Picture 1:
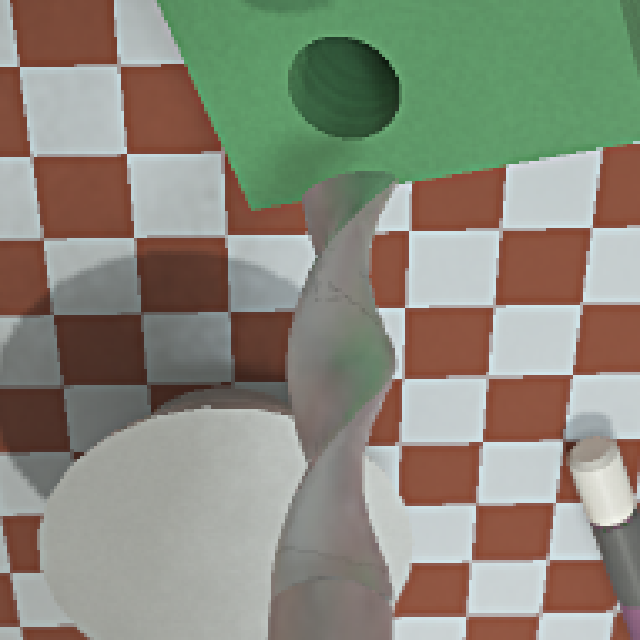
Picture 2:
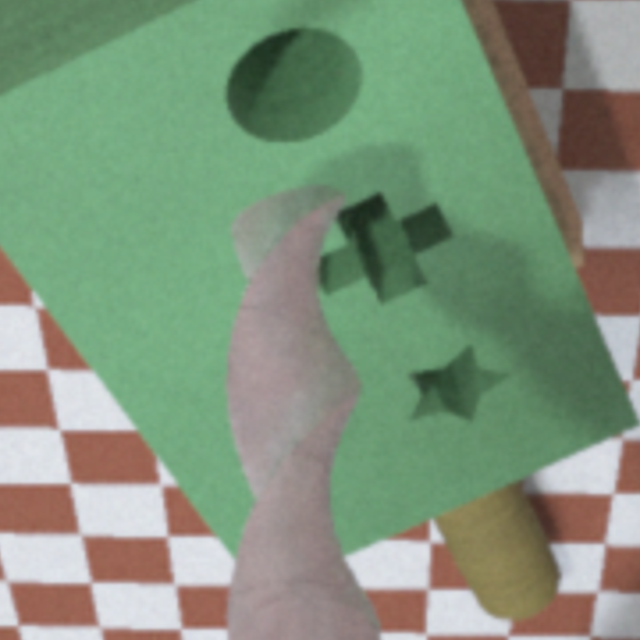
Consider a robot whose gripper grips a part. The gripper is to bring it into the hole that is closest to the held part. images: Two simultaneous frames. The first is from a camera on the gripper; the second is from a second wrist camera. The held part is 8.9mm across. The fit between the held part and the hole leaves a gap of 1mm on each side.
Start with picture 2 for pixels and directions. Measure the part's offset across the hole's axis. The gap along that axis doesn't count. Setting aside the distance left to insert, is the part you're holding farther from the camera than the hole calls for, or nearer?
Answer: Nearer
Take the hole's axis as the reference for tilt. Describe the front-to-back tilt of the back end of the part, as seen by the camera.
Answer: Leaning toward the camera
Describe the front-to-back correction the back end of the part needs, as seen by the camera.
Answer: Leaning away from the camera
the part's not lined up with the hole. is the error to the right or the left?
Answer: to the left
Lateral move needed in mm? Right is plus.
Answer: 3.7 mm
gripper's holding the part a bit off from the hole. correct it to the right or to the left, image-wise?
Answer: to the right
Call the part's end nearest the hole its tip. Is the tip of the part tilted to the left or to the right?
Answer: The tip is tilted to the right.
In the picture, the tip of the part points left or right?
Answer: right
